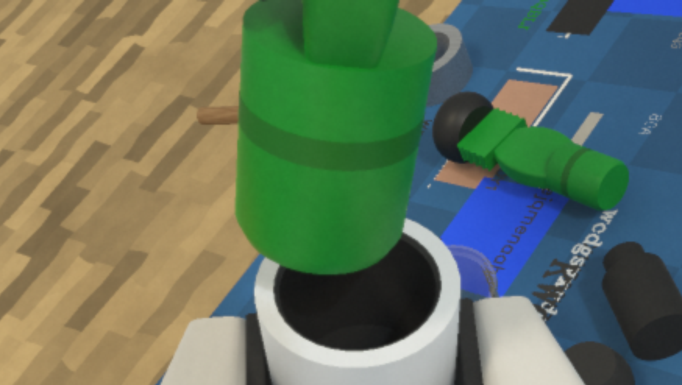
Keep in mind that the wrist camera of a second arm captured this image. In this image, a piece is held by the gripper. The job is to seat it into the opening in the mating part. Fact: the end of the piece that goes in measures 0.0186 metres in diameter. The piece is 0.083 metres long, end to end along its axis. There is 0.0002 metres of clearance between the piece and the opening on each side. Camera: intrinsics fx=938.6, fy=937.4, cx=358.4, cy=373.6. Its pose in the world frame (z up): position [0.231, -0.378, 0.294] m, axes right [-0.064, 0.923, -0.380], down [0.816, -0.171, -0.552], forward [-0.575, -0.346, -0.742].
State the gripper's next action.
Swing the piece's back end 10.5° left and 12.2° towards the camera, pivoting on its tip. Move the piece 3.9 mm right. Then push it straight in.
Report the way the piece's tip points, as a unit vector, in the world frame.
[0.23, -0.47, -0.85]
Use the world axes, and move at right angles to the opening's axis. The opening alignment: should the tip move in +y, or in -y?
+y
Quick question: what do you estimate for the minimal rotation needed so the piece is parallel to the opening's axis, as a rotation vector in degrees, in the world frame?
[9, 13, -5]
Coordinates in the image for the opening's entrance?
(357,284)
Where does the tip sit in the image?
(318,230)
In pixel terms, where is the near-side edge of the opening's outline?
(363,346)
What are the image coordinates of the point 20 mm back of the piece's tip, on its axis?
(337,57)
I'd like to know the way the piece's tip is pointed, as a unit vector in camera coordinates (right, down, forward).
[-0.12, 0.74, 0.66]
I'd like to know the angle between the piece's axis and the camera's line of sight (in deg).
56.9°
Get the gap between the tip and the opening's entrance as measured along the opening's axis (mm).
9.6 mm
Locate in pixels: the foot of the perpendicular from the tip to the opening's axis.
(353,227)
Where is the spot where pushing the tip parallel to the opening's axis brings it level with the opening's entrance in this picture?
(324,286)
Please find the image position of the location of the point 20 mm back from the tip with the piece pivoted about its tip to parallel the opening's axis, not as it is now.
(301,80)
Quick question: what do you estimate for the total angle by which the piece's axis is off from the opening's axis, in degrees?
16.0°
